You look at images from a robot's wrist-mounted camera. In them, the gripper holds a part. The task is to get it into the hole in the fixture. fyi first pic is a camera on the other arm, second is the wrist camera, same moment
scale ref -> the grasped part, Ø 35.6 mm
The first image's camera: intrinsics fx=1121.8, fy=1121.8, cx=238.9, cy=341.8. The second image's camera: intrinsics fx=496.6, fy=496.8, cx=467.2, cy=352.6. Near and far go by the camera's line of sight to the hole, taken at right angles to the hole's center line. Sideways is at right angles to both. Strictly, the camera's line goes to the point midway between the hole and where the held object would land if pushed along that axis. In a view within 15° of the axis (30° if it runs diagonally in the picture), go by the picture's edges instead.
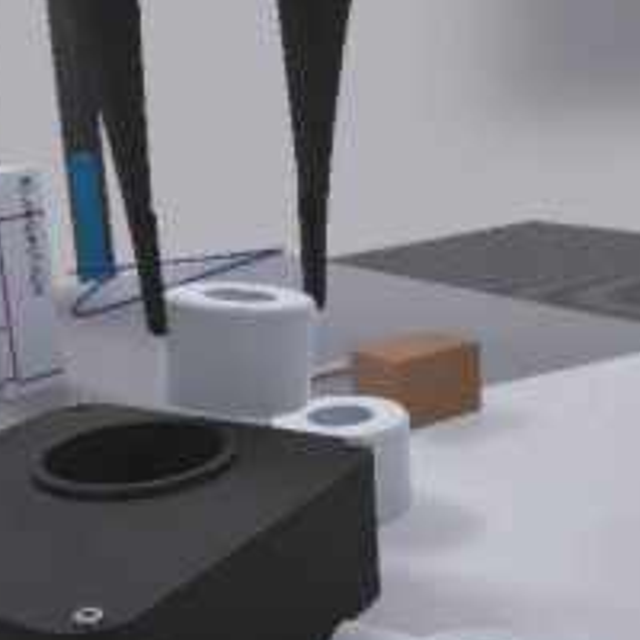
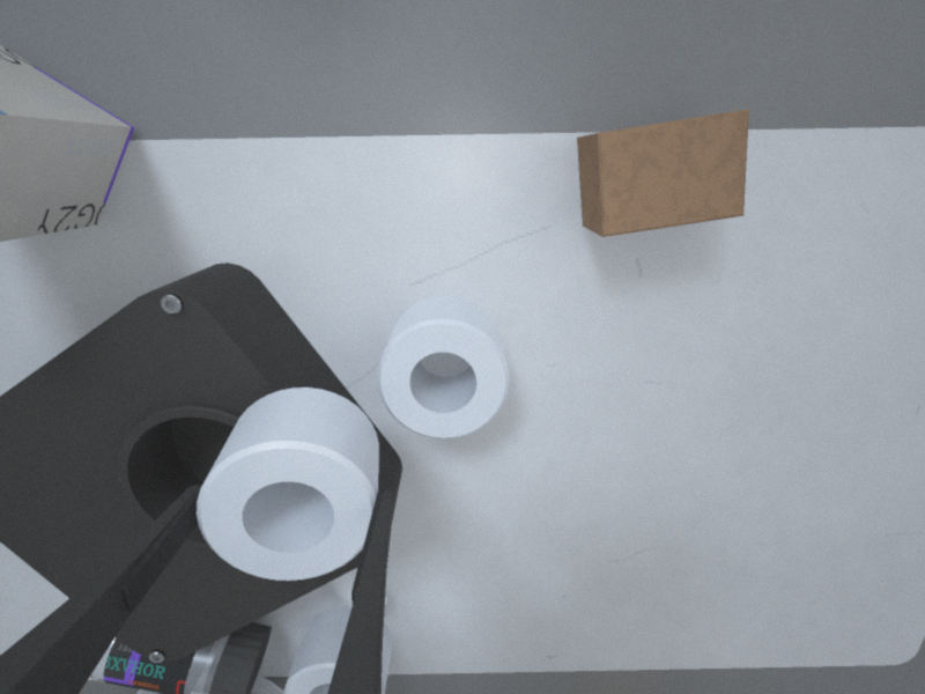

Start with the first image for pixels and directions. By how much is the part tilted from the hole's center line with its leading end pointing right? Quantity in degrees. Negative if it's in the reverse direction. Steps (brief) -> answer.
Leading end at (234, 396)
20 mm back along its center line: (239, 313)
If it were straight, that would be at (227, 314)
The difference has a component of 12.1 px right
At about 4.3 px/mm, that's 12.1 / 4.3 = 2.8 mm
Its tail end leans asin(2.8 / 20) = 8° that way, so its leading end points left
Answer: -8

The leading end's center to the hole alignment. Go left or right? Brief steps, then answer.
Leading end at (234, 396), hole at (133, 450)
Gap along the axis ≈ 3.7 mm
Pushed straight in, it lands at (235, 411)
Its miss has a component of 104.5 px right
Scale that way ≈ 4.41 px/mm
Offset = 104.5 / 4.41 = 23.7 mm
Answer: Left

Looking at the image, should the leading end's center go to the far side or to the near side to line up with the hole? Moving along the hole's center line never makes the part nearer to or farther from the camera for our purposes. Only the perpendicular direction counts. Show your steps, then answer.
The first image: leading end at (234, 396), hole at (133, 450)
The second image: leading end at (306, 451), hole at (205, 484)
Let g be the gap along the axis, d the offset away from the first image's camera, and s the offset to the right in the first image
s ≈ 23.7 mm
In the first image it looks 9.9 mm out along the axis: 0.95 g + 0.32 d - 0.02 s = 9.9
In the second image it looks -17.9 mm out along the axis: 0.69 g - 0.67 d - 0.27 s = -17.9
Solving: g = 3.8 mm, d = 21.1 mm
Answer: Near side
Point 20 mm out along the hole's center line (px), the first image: (124, 362)
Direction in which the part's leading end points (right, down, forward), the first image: [-0.06, 0.98, 0.21]
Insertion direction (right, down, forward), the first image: [0.08, 0.97, 0.24]
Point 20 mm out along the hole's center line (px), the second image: (163, 537)
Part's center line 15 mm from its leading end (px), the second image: (296, 489)
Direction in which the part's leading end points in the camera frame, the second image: [-0.15, -0.38, 0.91]
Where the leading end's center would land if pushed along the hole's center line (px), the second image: (310, 443)

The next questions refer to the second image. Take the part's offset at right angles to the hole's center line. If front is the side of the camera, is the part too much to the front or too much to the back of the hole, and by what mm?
Too much to the front, 27.0 mm.

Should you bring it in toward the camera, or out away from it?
Out away from it
